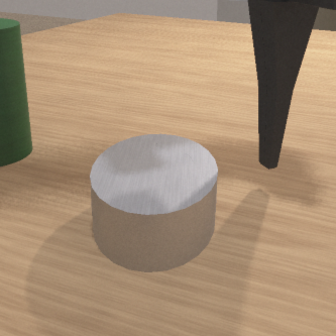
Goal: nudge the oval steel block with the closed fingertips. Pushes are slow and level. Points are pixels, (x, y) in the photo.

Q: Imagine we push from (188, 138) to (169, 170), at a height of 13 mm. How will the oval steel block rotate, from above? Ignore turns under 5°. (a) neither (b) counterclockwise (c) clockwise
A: a
